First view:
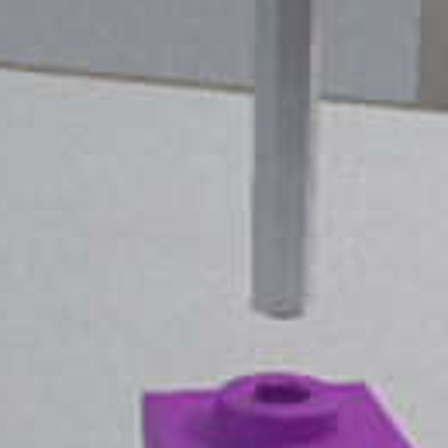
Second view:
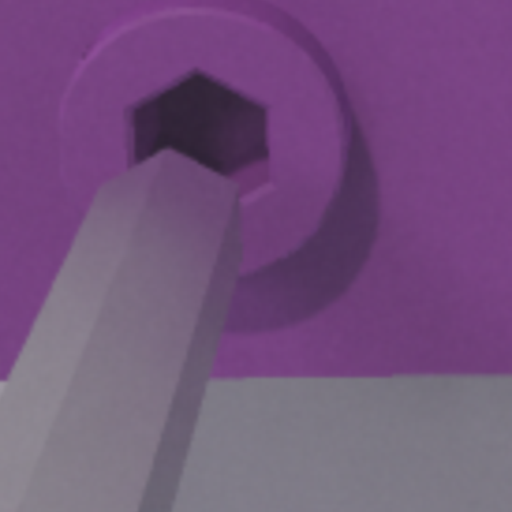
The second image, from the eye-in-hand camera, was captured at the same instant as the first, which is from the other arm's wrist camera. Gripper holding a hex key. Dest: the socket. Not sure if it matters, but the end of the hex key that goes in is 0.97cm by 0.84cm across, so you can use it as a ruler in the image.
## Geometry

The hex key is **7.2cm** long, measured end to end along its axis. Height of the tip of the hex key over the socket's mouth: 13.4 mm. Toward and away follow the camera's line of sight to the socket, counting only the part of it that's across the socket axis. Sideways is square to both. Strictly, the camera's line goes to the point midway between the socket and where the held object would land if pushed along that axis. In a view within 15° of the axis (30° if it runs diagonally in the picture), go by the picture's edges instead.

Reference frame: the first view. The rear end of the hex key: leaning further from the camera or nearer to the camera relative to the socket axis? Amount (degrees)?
0 degrees
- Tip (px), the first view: (281, 310)
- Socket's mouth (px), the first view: (279, 393)
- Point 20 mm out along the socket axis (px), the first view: (282, 269)
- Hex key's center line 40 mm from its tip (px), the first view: (287, 43)
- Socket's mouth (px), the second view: (200, 148)
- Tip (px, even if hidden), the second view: (173, 219)
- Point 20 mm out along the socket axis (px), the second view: (158, 261)
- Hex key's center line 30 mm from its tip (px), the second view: (90, 439)
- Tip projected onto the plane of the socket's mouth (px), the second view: (200, 147)
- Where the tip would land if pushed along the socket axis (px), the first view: (280, 393)
